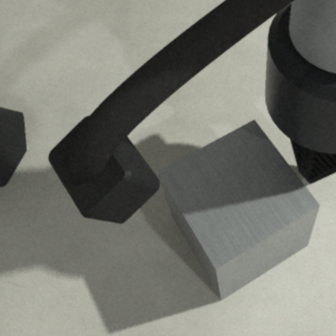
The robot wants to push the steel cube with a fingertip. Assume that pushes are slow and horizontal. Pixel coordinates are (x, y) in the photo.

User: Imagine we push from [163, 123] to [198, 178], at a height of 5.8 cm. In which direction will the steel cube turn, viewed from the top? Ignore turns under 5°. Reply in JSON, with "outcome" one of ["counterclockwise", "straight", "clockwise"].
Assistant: {"outcome": "counterclockwise"}
